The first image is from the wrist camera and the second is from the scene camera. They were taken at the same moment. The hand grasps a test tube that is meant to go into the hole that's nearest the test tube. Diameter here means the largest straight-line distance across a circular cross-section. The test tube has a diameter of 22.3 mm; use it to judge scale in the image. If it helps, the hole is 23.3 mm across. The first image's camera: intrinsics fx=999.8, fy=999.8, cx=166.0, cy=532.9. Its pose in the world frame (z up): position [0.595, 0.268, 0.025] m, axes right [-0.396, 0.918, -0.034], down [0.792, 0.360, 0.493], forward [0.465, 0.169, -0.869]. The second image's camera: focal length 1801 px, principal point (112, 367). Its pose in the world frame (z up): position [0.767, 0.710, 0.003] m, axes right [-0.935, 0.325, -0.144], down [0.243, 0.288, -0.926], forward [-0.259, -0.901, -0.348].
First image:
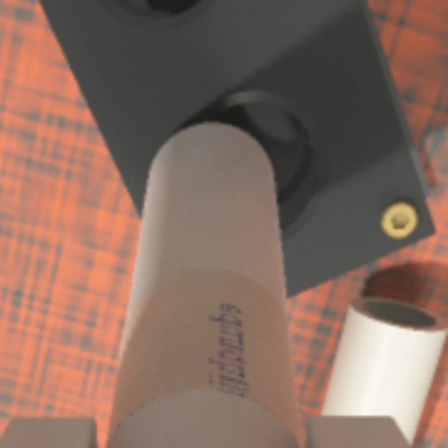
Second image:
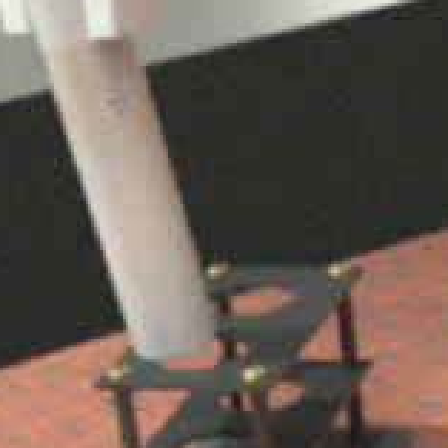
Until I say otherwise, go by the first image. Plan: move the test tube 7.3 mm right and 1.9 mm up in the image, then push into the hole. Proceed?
No. Swing the test tube's tail end 10° up in the image, pivoting on its tip. Then make that move, and slide it straight in.
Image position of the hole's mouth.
(252, 173)
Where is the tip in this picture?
(211, 186)
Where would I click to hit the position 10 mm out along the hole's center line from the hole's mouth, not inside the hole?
(254, 183)
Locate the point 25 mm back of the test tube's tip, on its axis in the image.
(209, 244)
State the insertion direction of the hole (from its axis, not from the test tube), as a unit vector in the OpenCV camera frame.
[0.03, -0.49, 0.87]
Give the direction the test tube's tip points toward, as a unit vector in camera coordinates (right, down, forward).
[0.04, -0.64, 0.77]
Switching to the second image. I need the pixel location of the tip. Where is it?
(176, 341)
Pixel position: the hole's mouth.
(202, 350)
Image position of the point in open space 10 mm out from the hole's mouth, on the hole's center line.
(197, 314)
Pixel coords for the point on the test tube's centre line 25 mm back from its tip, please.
(151, 257)
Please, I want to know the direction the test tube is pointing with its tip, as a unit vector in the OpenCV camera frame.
[0.28, 0.86, 0.44]
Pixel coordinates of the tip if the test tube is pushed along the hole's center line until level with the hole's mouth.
(177, 348)
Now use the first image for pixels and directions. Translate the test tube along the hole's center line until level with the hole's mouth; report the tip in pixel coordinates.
(211, 184)
